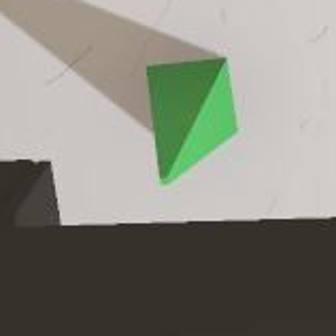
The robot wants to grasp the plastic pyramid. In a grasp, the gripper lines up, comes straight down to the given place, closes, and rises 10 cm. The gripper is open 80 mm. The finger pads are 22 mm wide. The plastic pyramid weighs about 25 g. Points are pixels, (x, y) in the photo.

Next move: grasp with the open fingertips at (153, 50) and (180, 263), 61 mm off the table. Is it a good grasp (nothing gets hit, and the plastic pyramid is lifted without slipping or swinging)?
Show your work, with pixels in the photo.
Way in: clear.
The fingers overlap it by 9 mm from their tips.
Width at the pads: 6 mm
Once gripped, the pads press on it about 10° from head-on.
Weight: about 25 g
Center of mass: (186, 118), 0 mm horizontally from the middle of where it's gripped
The pads can hold that.
Answer: Yes
